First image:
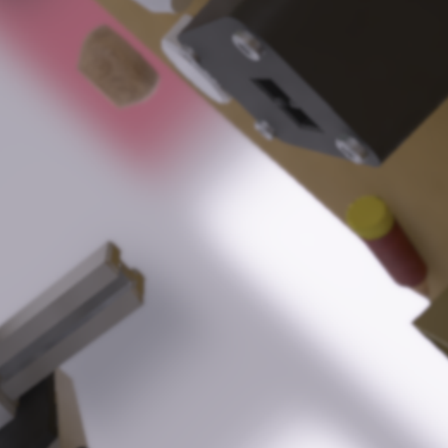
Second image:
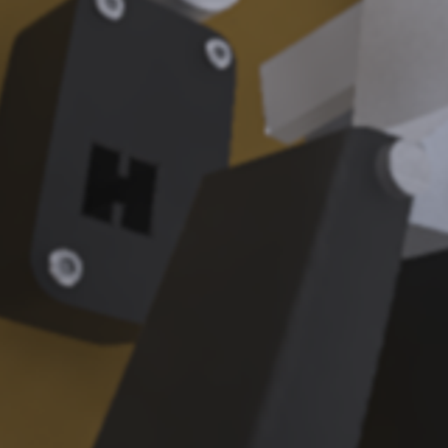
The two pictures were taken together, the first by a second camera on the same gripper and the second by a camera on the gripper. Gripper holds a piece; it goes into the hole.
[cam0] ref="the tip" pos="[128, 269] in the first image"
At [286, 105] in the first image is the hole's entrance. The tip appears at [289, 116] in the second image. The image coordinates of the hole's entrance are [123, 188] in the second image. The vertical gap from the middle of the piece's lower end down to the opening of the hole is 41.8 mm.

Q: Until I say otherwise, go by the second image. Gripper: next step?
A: Swing the piece's tail end 5.8 degrees down in the image and 11.6 degrees towards the camera, pivoting on its tip. Move the piece 1 mm down in the image. Then guide it straight in.
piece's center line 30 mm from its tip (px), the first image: [17, 354]
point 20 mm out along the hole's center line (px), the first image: [208, 185]
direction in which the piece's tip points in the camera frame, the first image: [0.74, -0.59, -0.32]
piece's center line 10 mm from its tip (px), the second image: [344, 83]
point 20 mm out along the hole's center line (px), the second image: [194, 161]
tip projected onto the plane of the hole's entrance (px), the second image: [122, 183]
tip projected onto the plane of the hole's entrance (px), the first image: [285, 105]
